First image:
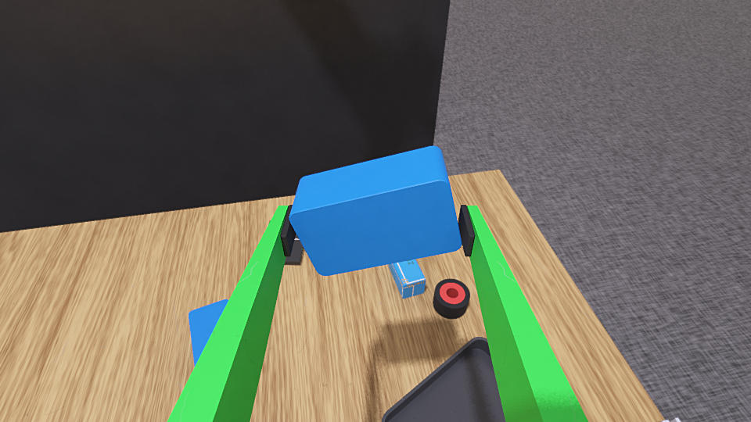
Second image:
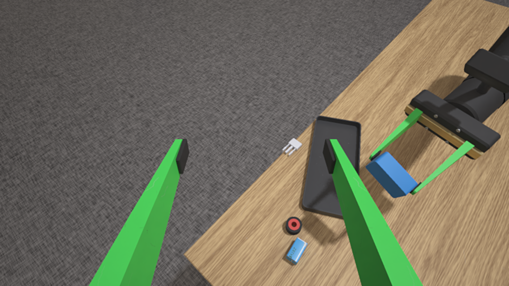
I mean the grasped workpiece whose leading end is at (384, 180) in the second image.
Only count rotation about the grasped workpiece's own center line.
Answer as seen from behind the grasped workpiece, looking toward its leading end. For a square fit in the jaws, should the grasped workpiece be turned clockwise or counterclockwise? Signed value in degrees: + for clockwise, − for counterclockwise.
16
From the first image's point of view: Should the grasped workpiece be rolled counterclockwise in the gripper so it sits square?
No
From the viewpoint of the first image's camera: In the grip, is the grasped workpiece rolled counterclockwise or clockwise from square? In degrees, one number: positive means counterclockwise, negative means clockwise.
16
